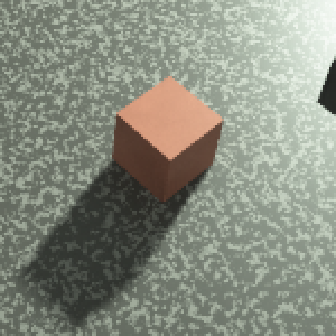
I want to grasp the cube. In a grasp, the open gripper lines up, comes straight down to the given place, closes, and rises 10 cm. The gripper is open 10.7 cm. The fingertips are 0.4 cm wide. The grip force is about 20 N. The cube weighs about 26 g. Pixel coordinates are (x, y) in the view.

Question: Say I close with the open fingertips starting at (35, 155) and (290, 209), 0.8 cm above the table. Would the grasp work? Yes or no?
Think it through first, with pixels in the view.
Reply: Way in: clear.
The fingers overlap it by 2.3 cm from their tips.
They meet a corner or a slope.
That's too steep for friction to hold.
Answer: No
